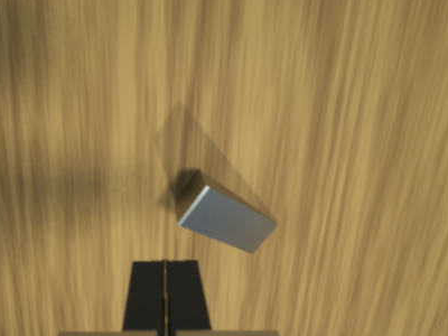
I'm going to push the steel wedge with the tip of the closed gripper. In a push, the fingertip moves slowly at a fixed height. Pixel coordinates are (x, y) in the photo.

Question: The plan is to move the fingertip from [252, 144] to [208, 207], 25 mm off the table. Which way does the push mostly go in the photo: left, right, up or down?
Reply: down

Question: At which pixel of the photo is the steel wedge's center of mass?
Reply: [218, 211]

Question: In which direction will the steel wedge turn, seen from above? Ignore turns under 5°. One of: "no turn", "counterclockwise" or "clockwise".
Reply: counterclockwise
